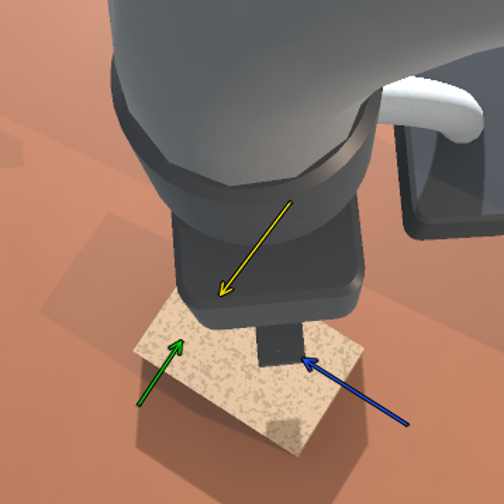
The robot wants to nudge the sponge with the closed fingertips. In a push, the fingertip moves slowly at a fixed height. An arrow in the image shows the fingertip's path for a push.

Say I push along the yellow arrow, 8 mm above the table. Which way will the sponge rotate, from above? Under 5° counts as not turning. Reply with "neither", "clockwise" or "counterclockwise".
counterclockwise
